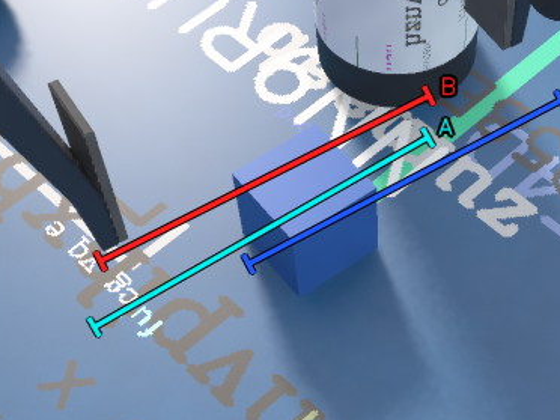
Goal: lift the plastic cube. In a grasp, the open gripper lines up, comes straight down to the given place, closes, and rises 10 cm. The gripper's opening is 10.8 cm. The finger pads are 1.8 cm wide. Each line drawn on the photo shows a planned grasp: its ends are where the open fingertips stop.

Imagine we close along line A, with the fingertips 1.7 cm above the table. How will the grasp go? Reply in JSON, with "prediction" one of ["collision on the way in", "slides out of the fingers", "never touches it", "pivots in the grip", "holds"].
{"prediction": "holds"}
